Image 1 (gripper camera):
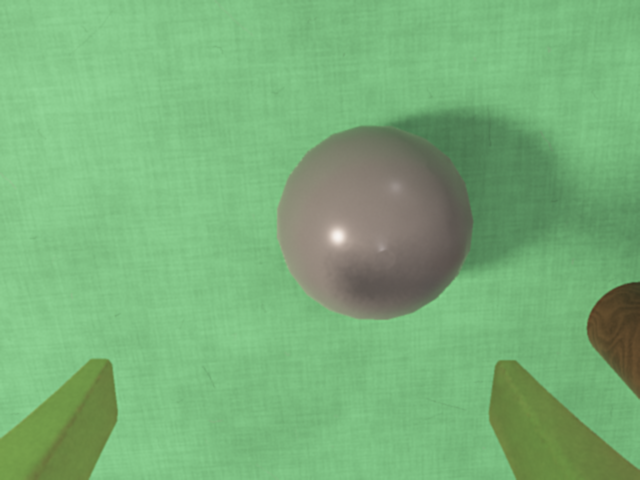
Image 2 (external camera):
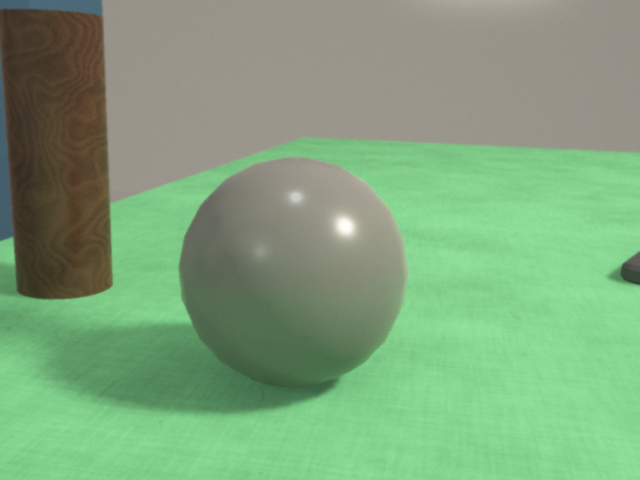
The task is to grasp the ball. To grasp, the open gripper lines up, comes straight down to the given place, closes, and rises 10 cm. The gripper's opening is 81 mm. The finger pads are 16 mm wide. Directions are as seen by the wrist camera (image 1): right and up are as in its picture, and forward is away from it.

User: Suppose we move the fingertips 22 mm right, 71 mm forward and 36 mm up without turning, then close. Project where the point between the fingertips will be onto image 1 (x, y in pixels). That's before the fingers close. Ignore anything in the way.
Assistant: [375, 227]

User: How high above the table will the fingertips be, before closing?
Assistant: 36 mm

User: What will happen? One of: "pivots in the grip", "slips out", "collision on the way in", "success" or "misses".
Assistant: success
